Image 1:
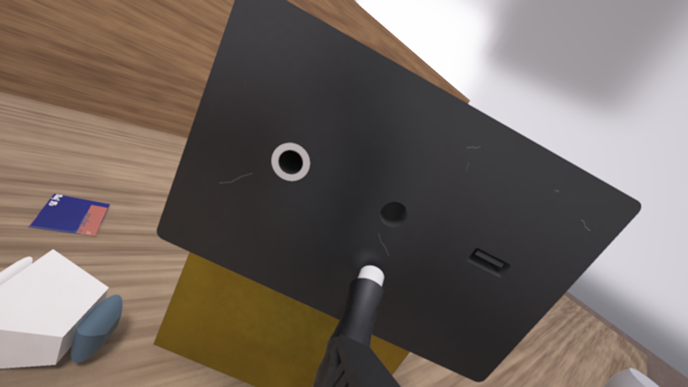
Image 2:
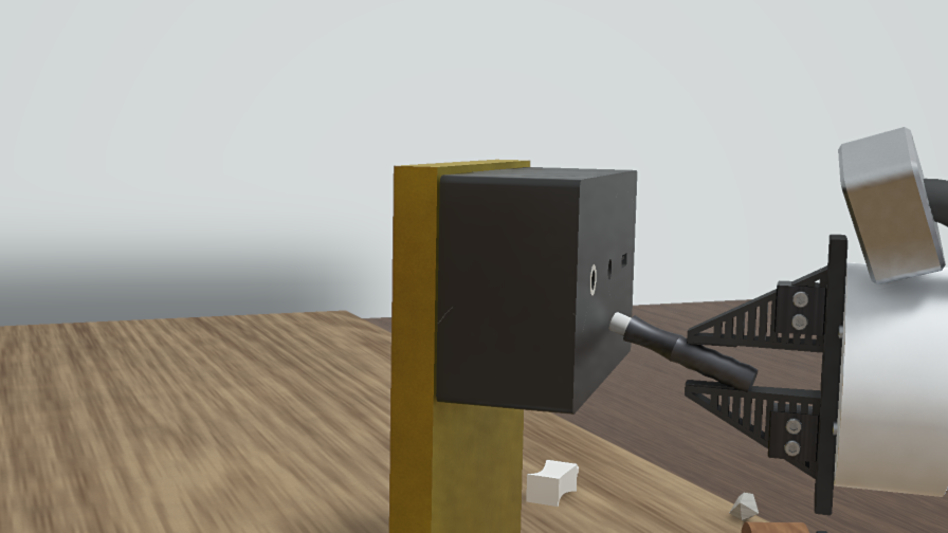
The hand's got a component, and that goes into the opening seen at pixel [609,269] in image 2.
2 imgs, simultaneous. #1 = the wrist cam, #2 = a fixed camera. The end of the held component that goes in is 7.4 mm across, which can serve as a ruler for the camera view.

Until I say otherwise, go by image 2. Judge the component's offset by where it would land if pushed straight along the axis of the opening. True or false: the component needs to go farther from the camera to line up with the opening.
False
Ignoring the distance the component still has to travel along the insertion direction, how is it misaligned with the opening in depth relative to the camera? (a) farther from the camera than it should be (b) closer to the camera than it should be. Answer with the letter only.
a
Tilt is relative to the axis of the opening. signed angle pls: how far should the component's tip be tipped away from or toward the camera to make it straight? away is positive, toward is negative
-5°
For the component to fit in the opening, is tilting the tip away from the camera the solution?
No
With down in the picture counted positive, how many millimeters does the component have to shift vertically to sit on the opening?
-19.3 mm
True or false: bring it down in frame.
False
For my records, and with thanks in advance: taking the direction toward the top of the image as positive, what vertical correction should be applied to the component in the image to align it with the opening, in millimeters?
+19.3 mm
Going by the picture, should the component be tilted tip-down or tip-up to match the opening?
tip-down
